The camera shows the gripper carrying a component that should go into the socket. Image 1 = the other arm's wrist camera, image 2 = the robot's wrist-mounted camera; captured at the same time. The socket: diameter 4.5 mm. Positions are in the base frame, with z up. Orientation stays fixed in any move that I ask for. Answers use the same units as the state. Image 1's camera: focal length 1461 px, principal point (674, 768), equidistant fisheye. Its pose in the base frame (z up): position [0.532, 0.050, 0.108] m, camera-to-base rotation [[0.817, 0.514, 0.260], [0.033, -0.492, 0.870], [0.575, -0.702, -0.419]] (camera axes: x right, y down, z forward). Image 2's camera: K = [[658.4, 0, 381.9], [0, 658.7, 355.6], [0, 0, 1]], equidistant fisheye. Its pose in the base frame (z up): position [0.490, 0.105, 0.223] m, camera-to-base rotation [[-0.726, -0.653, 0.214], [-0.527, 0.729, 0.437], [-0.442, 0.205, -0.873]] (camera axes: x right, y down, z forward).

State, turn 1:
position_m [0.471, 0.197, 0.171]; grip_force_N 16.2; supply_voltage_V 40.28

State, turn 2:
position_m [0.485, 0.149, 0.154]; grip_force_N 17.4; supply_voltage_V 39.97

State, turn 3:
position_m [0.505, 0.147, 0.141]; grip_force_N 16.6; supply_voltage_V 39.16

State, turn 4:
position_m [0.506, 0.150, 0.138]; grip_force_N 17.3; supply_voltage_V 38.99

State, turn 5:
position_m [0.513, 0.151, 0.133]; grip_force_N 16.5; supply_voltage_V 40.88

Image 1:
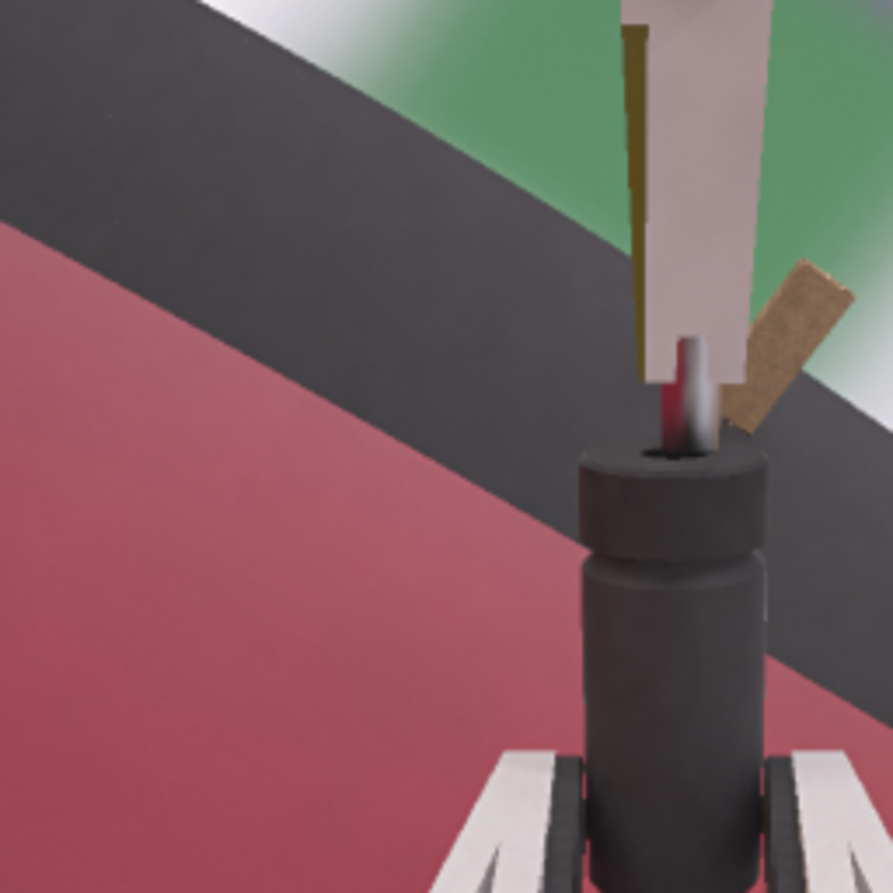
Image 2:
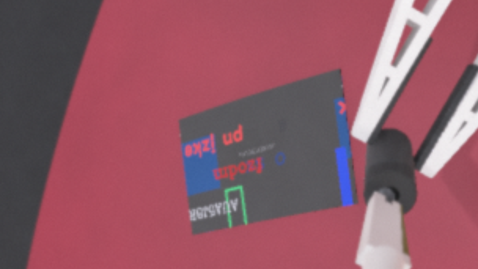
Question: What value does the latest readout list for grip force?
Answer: 16.5 N
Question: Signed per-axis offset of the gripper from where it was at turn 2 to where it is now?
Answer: [0.028, 0.002, -0.021]
